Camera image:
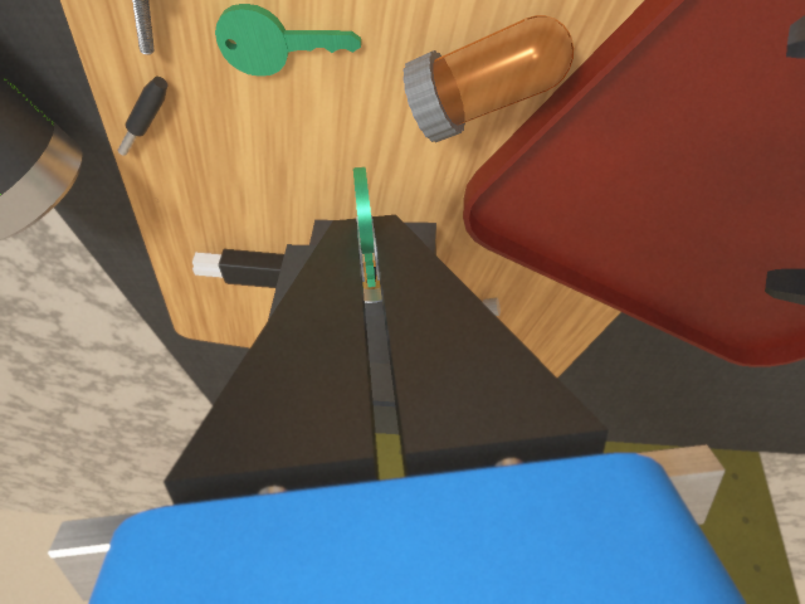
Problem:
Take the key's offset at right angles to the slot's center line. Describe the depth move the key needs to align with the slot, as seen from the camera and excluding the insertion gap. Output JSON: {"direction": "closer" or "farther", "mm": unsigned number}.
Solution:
{"direction": "farther", "mm": 5.2}

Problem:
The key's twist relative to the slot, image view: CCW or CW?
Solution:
CCW

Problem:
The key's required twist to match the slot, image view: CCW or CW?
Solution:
CW

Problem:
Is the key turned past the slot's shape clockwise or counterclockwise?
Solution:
counterclockwise

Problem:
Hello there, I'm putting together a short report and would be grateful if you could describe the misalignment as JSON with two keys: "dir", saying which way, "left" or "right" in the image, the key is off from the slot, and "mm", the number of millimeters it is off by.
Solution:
{"dir": "left", "mm": 0.8}

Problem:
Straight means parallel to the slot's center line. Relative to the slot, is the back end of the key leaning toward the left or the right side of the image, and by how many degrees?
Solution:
Toward the right side, 2 degrees

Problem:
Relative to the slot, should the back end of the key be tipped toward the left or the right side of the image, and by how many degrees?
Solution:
Toward the left side, 2 degrees

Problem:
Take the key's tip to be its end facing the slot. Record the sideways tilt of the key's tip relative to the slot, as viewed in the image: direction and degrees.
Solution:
Left, 2°
